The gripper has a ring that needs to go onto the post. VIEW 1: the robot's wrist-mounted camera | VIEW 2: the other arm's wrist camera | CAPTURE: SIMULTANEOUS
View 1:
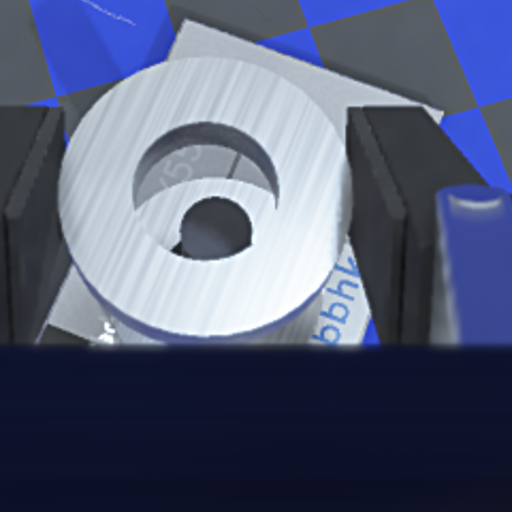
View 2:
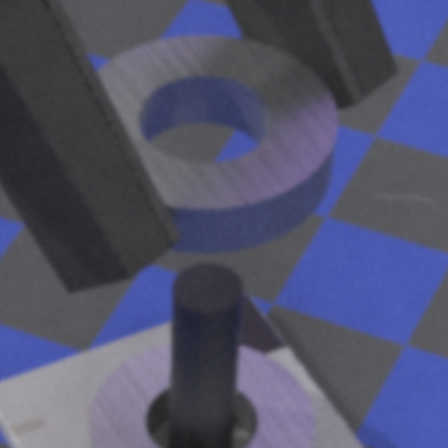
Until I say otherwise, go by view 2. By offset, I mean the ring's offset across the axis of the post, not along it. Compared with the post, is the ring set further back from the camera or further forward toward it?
Further back
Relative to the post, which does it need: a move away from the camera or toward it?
toward
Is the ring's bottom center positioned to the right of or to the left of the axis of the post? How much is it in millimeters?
Left, 1 mm
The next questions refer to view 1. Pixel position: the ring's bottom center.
(205, 209)
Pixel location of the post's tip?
(216, 231)
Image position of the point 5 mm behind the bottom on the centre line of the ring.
(205, 196)
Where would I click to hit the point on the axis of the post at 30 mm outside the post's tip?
(218, 150)
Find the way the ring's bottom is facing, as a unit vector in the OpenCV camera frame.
[0.00, 0.39, 0.92]
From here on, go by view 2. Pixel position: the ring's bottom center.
(202, 165)
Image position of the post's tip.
(207, 287)
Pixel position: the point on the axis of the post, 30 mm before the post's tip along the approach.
(215, 101)
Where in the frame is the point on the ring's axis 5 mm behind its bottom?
(203, 133)
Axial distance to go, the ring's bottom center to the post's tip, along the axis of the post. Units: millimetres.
18 mm
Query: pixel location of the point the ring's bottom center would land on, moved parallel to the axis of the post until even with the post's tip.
(198, 272)
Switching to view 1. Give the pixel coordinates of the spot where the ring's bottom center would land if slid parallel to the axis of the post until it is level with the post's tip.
(205, 252)
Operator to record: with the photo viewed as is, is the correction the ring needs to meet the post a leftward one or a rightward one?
Rightward
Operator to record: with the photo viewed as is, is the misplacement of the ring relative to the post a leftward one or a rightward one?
Leftward
